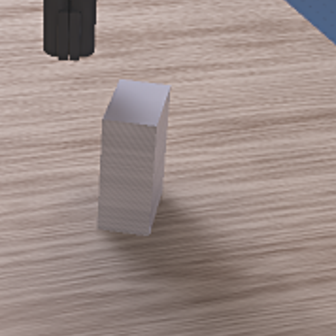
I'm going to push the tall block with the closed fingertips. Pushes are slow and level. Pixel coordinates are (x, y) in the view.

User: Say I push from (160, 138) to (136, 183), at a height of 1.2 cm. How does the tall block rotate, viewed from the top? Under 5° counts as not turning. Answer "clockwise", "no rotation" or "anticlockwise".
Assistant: no rotation
